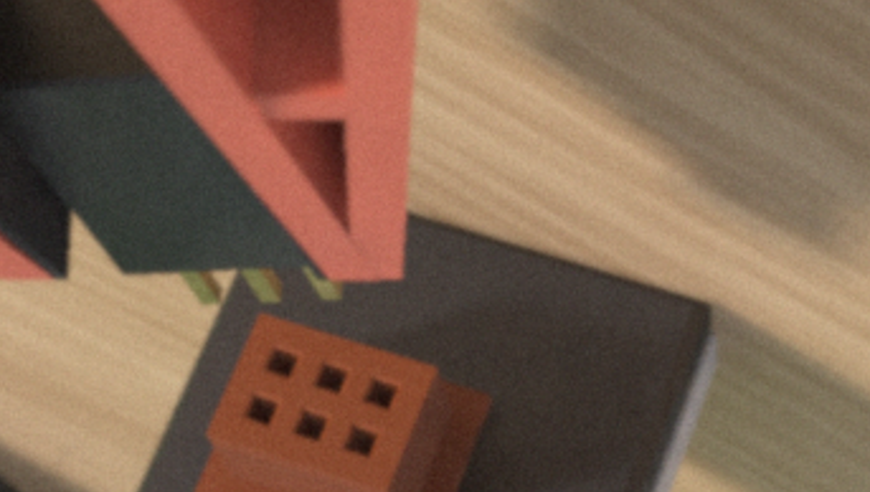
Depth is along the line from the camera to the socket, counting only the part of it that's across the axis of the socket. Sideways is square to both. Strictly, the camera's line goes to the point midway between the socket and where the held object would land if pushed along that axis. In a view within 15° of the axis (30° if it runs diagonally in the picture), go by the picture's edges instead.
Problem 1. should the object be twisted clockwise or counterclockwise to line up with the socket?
clockwise
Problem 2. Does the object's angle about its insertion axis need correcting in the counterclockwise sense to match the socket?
No.
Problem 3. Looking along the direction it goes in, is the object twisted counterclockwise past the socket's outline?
Yes.
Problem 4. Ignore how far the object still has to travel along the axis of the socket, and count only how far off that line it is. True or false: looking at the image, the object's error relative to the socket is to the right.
True
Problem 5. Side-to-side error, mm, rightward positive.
0.9 mm
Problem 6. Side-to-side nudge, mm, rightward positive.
-0.9 mm
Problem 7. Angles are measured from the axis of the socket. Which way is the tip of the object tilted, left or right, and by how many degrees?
Right, 4.4 degrees
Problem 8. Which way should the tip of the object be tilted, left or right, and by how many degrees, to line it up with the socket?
Left, 4.4 degrees
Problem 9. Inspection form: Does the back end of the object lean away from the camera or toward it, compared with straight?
The back end leans 4.7° away from the camera.
